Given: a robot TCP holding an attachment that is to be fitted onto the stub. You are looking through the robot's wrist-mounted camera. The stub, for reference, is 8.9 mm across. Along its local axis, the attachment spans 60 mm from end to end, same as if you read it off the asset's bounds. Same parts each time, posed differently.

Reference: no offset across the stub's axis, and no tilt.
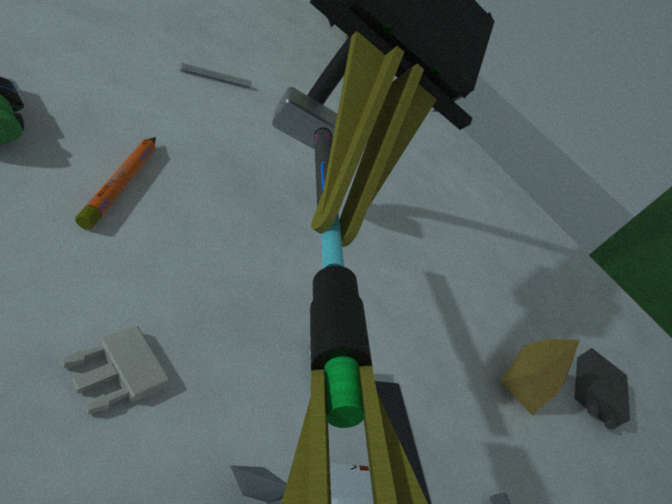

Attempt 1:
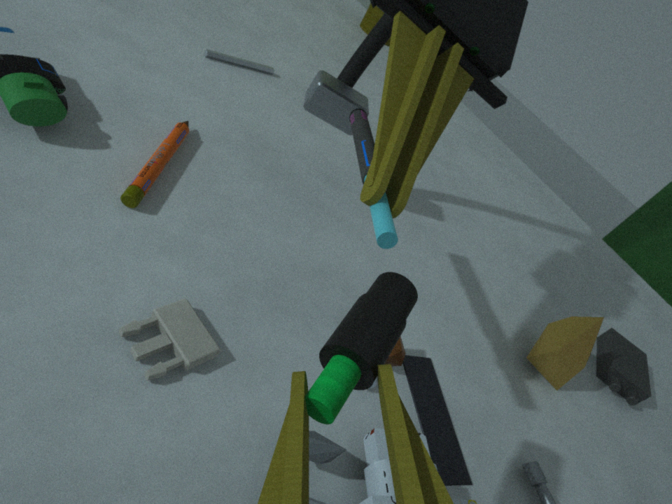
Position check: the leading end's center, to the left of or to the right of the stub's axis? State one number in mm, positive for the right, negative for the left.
-1
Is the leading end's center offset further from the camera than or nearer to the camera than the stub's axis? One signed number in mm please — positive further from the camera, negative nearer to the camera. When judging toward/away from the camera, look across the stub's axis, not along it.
4
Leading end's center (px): [396, 290]
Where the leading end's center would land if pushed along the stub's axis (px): [386, 248]
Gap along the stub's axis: 26 mm

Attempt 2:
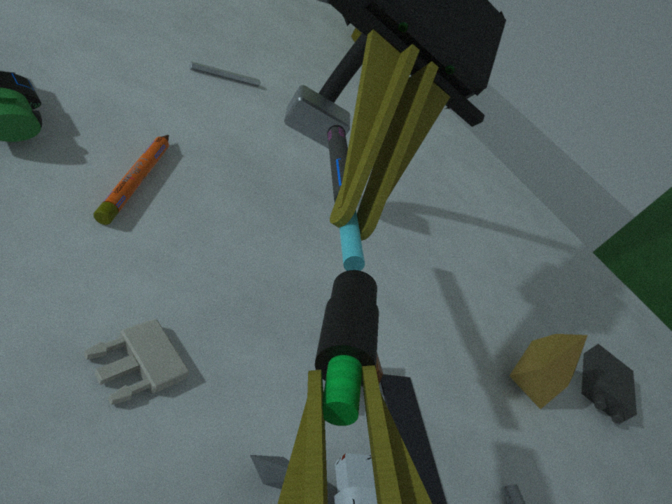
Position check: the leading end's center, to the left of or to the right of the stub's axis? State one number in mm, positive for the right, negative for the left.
-1
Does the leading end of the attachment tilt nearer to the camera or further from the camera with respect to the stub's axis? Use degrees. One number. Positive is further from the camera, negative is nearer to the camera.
5
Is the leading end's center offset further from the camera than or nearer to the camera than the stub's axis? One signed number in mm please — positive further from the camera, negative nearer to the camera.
2
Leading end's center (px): [355, 287]
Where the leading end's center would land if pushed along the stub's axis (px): [352, 268]
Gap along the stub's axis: 12 mm

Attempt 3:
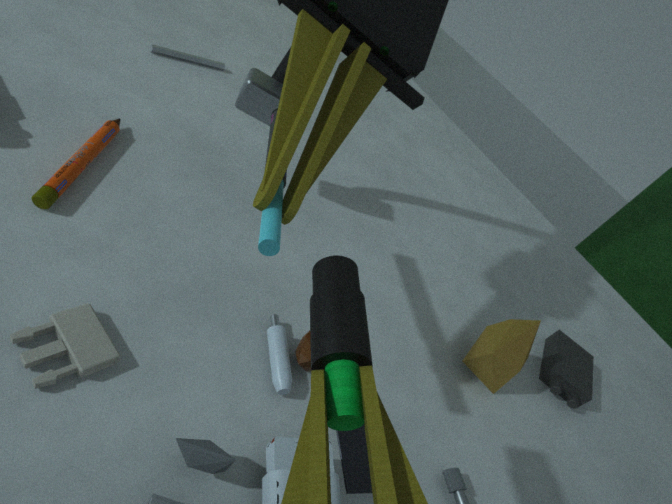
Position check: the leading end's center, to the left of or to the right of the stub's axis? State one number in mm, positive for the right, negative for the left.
26
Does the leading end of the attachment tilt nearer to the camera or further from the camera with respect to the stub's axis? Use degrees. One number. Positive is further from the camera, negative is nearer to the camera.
-8
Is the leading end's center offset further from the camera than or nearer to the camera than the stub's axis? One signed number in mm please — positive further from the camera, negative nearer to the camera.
-3
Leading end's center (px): [335, 270]
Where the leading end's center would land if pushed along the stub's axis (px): [332, 243]
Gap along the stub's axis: 17 mm

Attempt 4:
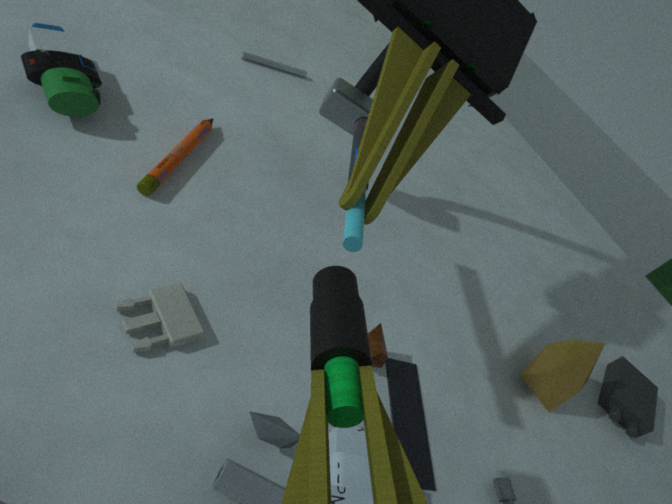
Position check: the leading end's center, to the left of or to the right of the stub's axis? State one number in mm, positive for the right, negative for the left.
-6
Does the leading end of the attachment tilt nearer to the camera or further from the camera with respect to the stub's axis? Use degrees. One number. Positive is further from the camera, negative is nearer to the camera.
1
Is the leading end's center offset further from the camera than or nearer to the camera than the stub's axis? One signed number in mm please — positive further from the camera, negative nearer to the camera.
-3
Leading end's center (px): [334, 282]
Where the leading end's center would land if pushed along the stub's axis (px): [340, 237]
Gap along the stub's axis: 30 mm

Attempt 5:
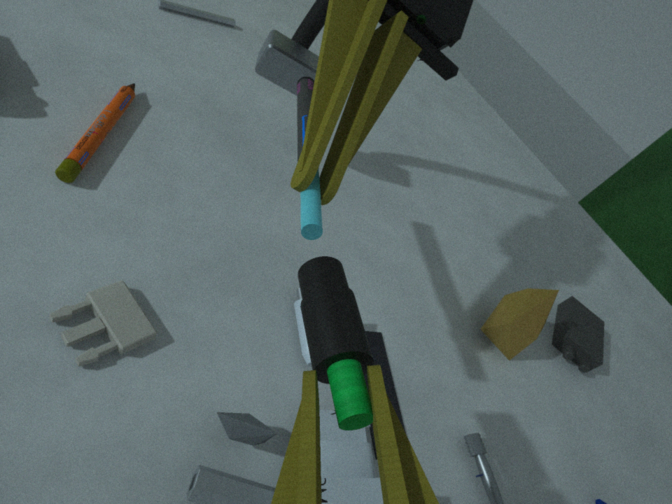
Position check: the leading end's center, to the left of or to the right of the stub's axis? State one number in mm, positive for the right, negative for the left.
3
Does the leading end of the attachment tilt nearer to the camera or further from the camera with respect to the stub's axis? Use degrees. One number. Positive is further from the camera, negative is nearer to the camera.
-2
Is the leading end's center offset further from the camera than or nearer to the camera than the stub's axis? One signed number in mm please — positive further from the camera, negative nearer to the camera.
2
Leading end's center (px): [320, 271]
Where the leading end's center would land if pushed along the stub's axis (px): [318, 234]
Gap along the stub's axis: 21 mm

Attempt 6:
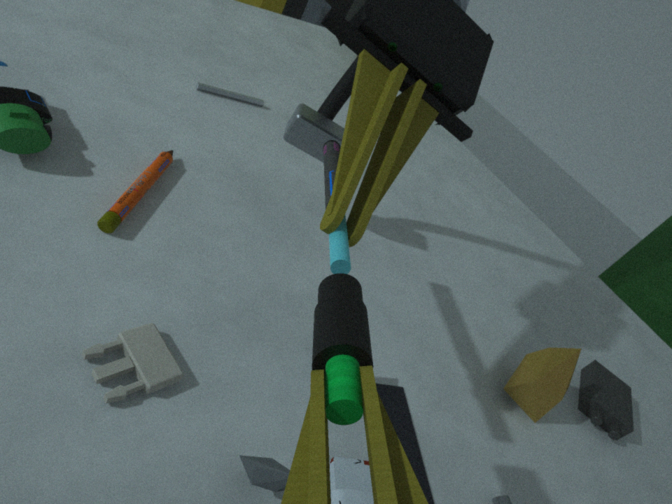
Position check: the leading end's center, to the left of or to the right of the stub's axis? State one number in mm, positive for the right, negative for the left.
-1
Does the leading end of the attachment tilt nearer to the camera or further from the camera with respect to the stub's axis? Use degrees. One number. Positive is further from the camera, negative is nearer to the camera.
3
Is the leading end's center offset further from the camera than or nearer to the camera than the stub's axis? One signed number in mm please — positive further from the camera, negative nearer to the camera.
-1
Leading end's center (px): [340, 291]
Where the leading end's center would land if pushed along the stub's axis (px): [338, 265]
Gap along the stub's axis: 17 mm

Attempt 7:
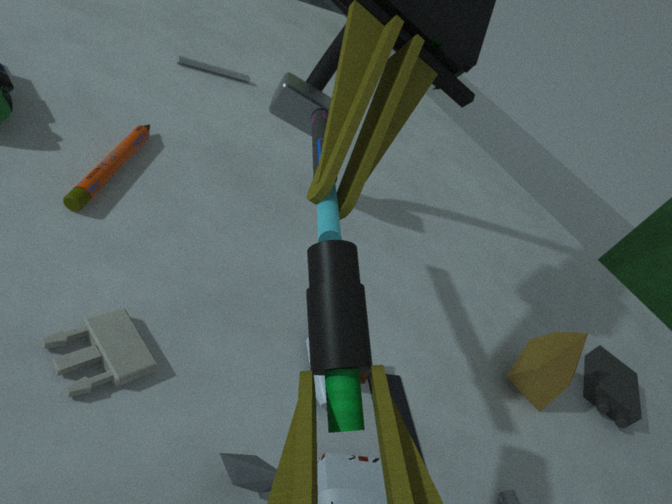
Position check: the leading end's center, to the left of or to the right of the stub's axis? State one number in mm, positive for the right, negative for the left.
0
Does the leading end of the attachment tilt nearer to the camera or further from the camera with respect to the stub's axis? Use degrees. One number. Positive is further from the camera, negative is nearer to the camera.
-34
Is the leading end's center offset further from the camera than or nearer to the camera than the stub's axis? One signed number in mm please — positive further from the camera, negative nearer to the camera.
-5
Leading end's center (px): [332, 249]
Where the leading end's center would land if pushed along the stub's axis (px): [330, 228]
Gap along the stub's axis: 13 mm
